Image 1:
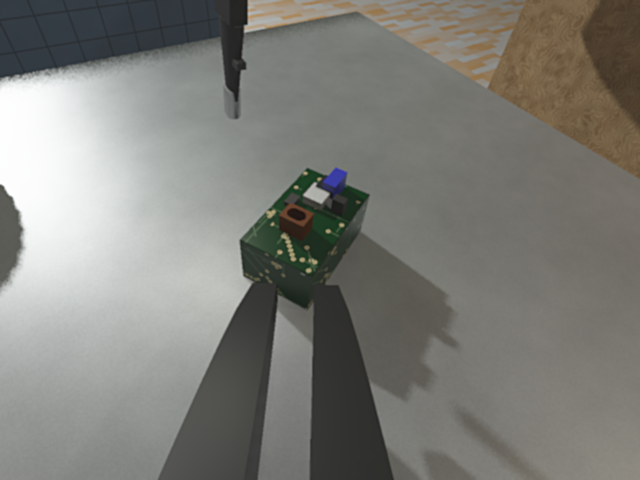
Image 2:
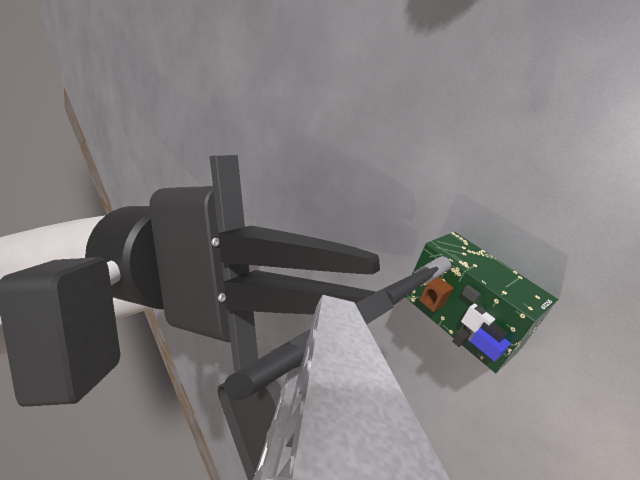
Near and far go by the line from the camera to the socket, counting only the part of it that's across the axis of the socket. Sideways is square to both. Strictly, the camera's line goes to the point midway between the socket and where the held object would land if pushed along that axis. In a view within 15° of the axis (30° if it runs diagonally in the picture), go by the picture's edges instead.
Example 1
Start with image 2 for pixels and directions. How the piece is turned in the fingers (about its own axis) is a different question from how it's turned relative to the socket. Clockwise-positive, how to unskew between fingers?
-22°
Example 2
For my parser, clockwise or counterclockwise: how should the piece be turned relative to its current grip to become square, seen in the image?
counterclockwise
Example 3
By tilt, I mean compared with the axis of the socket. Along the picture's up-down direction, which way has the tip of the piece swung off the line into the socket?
Upward
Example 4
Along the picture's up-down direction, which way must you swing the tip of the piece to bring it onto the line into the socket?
Downward
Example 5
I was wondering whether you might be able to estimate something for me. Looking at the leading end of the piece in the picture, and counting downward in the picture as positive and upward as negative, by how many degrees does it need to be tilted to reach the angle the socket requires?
+3°
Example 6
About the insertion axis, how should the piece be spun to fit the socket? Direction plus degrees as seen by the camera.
CCW 30°
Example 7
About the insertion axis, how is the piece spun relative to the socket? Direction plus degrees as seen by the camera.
CW 30°
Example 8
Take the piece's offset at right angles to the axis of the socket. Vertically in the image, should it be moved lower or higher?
Lower
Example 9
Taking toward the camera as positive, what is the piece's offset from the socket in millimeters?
32 mm
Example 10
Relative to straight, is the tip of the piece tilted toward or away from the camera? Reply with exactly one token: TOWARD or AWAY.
TOWARD
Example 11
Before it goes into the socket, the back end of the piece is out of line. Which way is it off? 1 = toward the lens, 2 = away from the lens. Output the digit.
2
